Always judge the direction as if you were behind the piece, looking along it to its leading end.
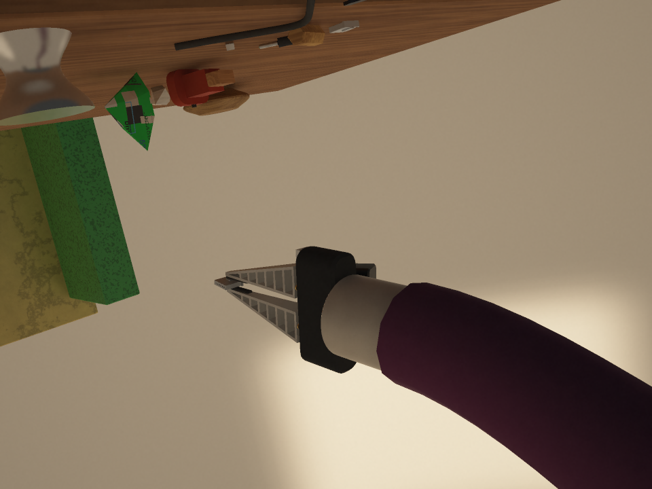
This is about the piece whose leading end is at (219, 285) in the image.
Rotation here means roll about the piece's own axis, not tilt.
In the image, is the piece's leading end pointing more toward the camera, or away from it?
toward
